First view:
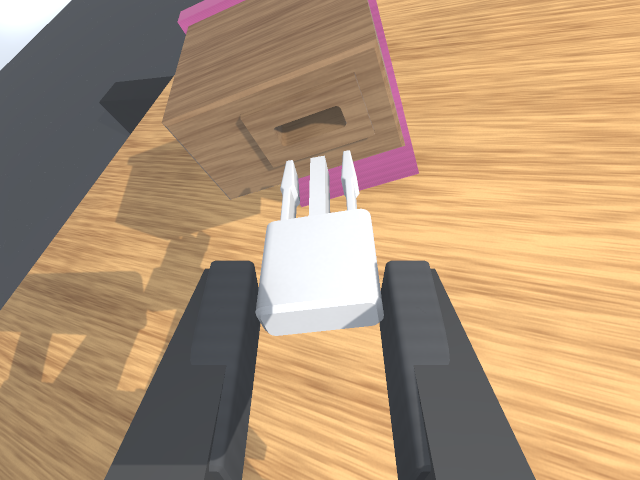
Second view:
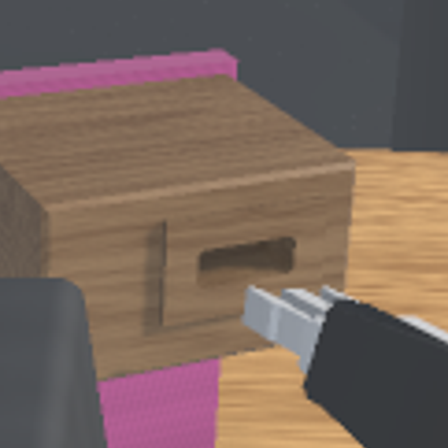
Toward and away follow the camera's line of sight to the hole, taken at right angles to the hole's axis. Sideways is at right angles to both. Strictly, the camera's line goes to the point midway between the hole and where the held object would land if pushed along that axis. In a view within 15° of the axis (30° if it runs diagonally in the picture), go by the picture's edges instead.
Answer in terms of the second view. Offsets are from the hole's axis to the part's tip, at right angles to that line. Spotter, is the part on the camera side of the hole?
No

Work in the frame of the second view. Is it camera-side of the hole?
No.

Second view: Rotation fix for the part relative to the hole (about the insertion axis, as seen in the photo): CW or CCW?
CCW

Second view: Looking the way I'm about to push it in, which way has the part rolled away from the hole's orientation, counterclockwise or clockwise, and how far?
Clockwise, 10°.

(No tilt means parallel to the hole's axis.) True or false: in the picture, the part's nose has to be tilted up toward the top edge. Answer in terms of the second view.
True

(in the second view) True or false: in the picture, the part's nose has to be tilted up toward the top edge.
True

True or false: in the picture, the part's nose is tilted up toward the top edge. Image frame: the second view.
False

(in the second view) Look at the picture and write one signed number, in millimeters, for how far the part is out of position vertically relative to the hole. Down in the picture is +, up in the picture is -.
+1.2 mm

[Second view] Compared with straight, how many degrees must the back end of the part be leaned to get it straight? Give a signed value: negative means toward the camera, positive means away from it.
+6°

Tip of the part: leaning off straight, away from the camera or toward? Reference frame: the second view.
Away

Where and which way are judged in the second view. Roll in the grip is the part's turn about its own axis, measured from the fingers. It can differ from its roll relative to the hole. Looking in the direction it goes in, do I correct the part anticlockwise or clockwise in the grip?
clockwise

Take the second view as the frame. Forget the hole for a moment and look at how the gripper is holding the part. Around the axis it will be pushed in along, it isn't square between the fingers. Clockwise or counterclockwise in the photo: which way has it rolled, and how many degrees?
counterclockwise, 11 degrees
